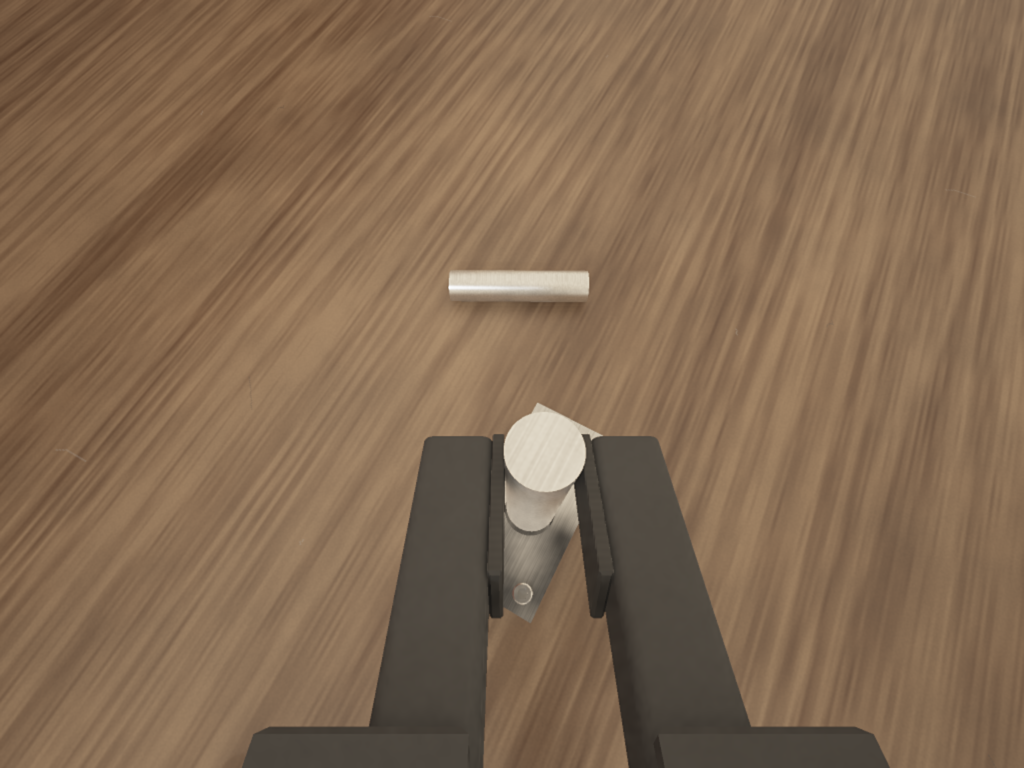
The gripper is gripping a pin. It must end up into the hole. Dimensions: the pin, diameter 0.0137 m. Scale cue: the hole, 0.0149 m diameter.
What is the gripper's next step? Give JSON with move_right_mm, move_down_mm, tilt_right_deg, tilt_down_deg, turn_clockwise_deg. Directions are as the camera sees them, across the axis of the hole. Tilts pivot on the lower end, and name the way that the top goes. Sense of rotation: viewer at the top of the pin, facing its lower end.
{"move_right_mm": 0.0, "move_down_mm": -0.2, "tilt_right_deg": 0, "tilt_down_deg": 0, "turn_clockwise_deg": 0}
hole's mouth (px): (530, 509)
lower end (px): (531, 505)
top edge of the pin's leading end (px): (530, 481)
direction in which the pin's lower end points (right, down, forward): [0.00, 0.38, 0.93]
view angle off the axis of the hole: 8.1 degrees

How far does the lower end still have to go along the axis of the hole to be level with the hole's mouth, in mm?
Can't tell exactly when looking along the axis: roughly 0 to 16 mm. A look from the side would help.
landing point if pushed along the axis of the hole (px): (530, 510)
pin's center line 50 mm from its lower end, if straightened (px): (540, 466)
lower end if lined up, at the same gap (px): (531, 505)
